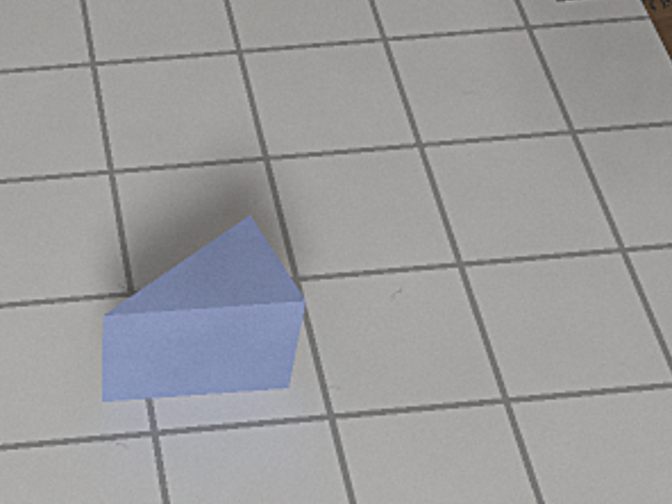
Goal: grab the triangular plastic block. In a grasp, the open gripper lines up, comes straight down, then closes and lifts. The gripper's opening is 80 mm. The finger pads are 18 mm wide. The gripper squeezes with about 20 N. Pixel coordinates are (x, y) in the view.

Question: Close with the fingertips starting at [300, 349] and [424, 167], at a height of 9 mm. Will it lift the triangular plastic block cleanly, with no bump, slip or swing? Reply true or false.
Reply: false
